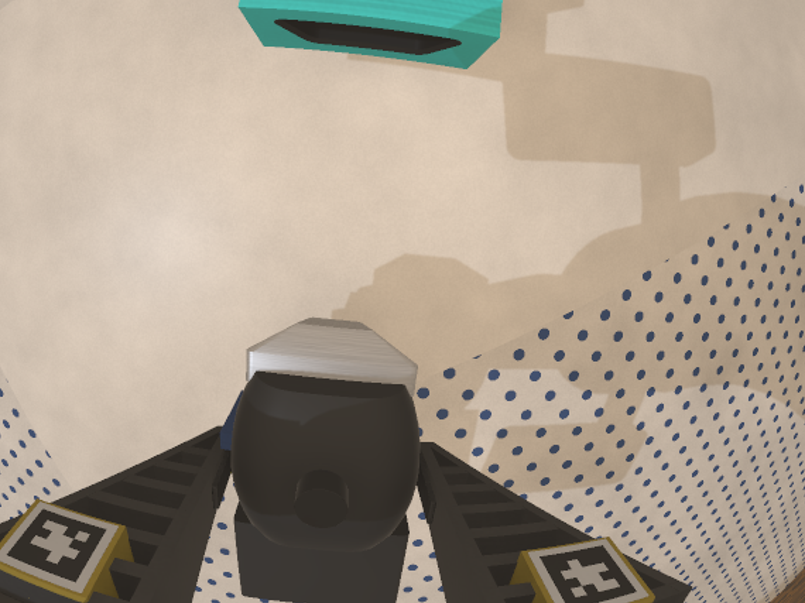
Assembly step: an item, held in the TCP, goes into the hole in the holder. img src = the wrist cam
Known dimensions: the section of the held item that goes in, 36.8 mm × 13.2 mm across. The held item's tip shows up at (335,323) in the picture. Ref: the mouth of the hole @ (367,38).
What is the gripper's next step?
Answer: It's lined up and straight, so guide it straight in.
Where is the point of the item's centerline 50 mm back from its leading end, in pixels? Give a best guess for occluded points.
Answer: (322,502)
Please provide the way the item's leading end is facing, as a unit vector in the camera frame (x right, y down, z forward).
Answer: [0.11, -0.99, -0.10]
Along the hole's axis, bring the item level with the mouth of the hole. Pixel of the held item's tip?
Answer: (366,38)
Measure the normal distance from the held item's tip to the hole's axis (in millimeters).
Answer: 0.1 mm
